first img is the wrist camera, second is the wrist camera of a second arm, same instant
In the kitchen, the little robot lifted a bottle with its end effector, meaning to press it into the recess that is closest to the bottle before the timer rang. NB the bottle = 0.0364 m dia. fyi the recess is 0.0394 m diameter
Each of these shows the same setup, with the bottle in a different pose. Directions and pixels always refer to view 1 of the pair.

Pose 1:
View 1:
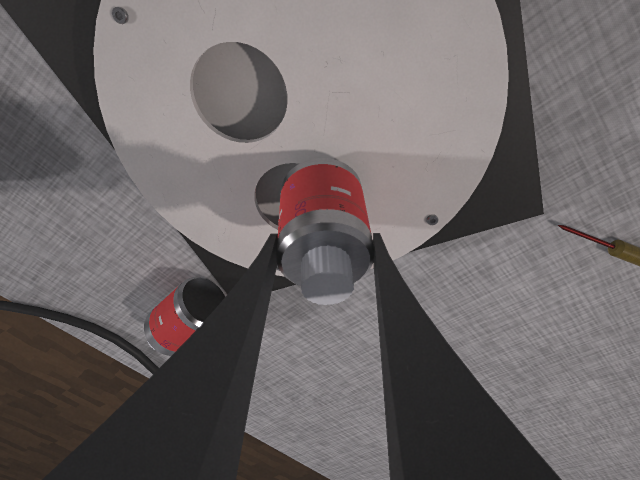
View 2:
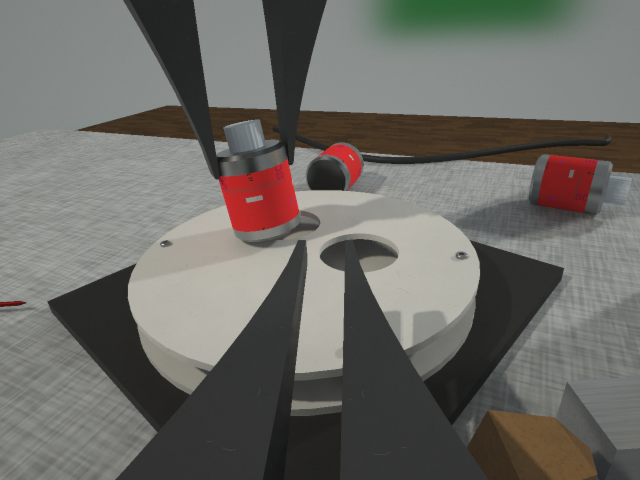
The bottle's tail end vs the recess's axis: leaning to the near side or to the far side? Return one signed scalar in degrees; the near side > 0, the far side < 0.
-6

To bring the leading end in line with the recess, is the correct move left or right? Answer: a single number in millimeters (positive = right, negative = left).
-11.0

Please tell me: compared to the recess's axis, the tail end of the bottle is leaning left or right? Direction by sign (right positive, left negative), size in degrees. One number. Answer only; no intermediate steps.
6
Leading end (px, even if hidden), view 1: (321, 190)
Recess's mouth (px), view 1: (295, 201)
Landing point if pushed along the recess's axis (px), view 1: (321, 187)

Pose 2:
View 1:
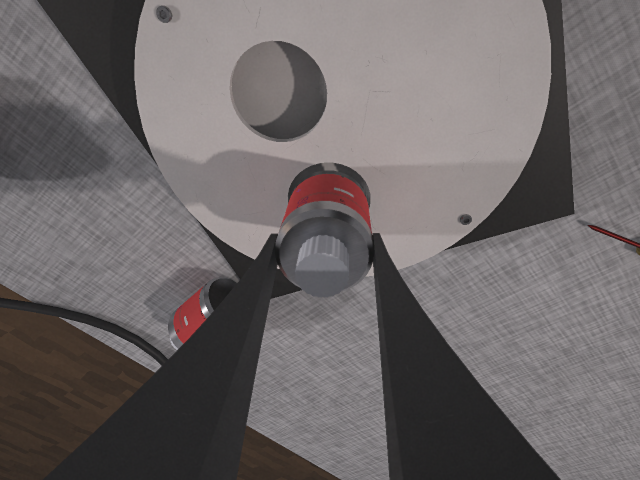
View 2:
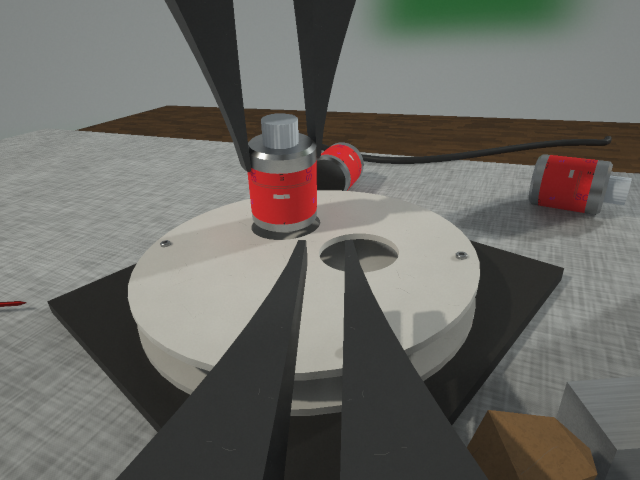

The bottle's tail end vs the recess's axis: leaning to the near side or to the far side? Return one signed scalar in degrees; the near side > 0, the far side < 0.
7

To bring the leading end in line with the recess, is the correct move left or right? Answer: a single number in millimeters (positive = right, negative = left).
-0.1

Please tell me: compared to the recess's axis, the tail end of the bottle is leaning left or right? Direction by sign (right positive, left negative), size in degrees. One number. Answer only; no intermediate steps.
-1
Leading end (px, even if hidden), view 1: (328, 206)
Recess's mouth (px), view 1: (328, 200)
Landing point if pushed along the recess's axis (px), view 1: (329, 202)
